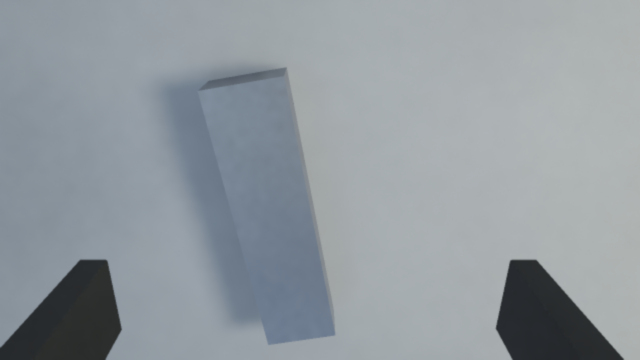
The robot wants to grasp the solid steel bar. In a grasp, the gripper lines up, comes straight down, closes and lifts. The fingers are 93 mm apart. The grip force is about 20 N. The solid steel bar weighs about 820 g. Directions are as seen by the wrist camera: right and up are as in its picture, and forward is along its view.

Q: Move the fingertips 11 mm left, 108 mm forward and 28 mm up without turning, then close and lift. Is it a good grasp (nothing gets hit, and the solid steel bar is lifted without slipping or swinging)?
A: Yes

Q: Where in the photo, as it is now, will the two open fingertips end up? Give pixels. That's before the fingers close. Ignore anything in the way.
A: (193, 179) and (388, 180)

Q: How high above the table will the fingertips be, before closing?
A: 7 mm

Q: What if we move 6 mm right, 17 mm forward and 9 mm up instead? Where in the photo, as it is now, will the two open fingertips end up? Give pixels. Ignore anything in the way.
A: (164, 246) and (497, 247)
